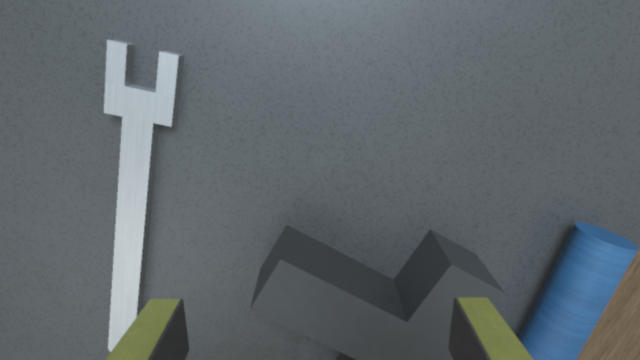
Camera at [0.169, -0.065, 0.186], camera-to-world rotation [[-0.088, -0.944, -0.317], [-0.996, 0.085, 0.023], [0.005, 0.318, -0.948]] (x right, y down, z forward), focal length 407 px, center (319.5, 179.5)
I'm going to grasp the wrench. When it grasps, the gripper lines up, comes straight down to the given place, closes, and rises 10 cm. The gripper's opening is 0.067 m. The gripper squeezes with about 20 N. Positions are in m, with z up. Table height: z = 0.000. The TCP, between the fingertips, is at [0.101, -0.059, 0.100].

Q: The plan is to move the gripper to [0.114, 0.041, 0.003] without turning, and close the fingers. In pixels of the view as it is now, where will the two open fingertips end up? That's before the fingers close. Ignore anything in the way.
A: [35, 185] and [176, 184]

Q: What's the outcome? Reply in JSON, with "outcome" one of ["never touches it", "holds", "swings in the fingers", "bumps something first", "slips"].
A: {"outcome": "holds"}

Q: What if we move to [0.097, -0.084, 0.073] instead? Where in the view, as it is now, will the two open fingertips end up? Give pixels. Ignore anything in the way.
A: [293, 274] and [504, 273]

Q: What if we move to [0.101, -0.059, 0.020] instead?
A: [242, 205] and [394, 205]

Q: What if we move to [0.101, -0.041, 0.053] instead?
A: [177, 244] and [362, 243]

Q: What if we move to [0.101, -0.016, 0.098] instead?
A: [23, 333] and [282, 332]
